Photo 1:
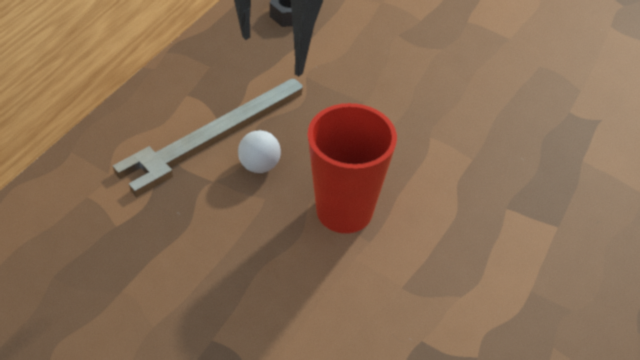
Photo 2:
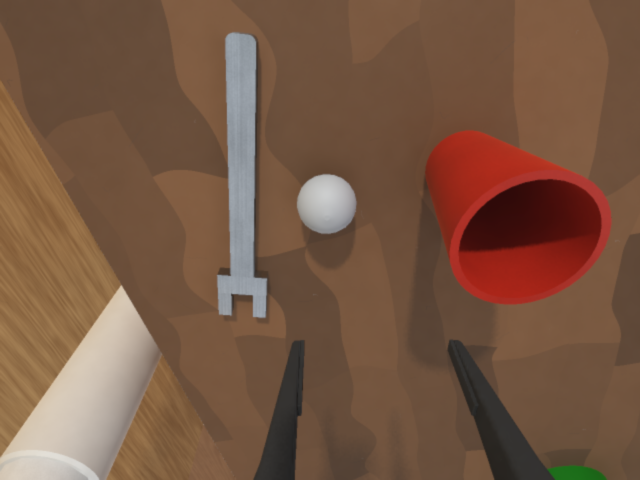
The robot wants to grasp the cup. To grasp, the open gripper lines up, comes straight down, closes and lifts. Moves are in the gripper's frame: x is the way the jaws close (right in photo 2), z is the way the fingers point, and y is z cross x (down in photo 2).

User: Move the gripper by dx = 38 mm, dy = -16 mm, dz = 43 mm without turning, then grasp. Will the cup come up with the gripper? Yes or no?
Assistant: Yes
